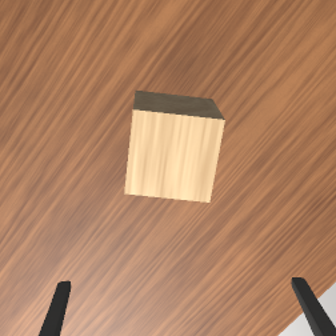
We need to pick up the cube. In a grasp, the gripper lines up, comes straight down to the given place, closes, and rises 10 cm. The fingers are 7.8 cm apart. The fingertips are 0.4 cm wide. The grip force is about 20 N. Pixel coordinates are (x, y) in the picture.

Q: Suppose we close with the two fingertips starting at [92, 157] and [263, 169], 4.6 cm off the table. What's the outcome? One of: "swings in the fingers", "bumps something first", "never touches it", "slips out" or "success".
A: never touches it
